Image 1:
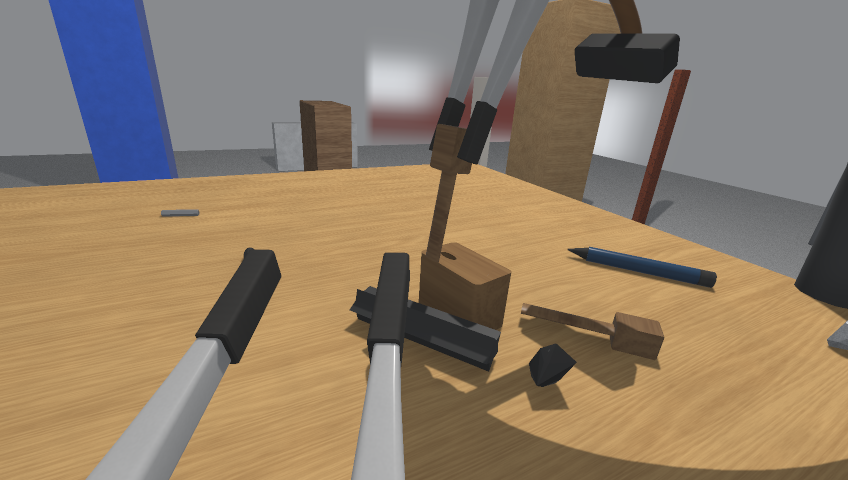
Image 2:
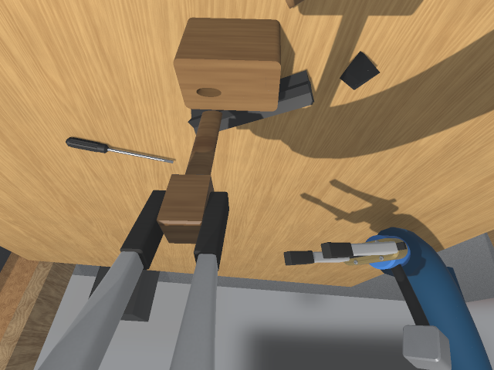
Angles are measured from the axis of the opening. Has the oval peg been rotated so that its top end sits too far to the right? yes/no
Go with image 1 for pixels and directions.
yes
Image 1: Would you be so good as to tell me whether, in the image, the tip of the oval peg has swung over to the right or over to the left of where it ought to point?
It has swung 6.5° over to the left.
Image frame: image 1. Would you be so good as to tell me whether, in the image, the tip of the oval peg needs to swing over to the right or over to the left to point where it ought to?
It needs to swing 6.5° over to the right.
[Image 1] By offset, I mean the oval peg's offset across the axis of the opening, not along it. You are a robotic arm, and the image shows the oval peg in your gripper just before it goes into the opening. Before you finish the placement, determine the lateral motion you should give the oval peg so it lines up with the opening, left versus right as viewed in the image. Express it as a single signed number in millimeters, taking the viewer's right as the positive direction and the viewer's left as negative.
+12.4 mm
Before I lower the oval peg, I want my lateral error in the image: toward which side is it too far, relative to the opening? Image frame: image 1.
The left.
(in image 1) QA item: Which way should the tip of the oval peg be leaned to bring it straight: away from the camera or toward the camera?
The tip should be leaned 5.2° away from the camera.
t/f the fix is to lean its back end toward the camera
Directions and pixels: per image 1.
true
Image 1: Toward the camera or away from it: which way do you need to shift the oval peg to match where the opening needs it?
Away
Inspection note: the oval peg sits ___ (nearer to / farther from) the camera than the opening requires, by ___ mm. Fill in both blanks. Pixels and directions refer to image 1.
Nearer to, 11.6 mm
